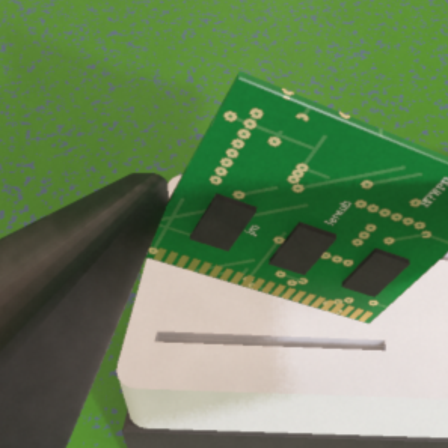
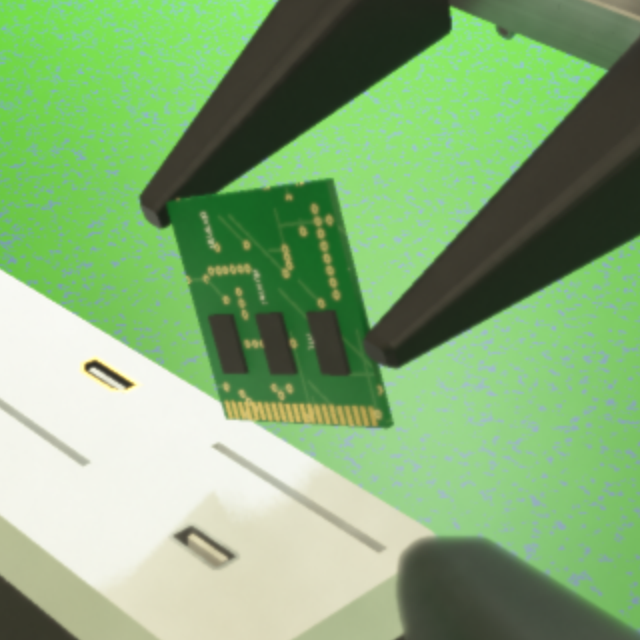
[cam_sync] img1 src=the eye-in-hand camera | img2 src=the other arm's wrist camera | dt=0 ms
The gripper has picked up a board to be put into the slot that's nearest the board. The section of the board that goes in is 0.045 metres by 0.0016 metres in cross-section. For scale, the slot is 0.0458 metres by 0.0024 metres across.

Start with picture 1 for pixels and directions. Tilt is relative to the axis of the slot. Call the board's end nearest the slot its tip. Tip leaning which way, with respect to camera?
Away from the camera.
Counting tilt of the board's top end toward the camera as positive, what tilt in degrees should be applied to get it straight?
-4°
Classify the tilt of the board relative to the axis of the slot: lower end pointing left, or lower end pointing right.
Left
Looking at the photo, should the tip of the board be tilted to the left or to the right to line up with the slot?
To the right.
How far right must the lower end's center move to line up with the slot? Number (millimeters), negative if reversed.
1.9
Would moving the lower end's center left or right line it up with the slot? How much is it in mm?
1.9 mm right
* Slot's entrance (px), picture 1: (271, 341)
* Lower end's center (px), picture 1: (261, 288)
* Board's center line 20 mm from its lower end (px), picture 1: (311, 228)
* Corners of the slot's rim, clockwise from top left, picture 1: (156, 331), (385, 340), (386, 350), (154, 342)
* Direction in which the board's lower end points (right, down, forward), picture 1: [-0.48, 0.64, 0.60]
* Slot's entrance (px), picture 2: (294, 494)
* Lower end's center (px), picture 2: (304, 422)
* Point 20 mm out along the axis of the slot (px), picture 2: (297, 407)
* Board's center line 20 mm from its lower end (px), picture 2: (277, 319)
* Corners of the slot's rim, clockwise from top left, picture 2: (209, 446), (218, 441), (388, 548), (378, 553)
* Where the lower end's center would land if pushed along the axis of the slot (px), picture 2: (302, 499)
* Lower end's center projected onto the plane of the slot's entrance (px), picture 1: (261, 340)
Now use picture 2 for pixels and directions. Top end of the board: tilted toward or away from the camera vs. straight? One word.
away
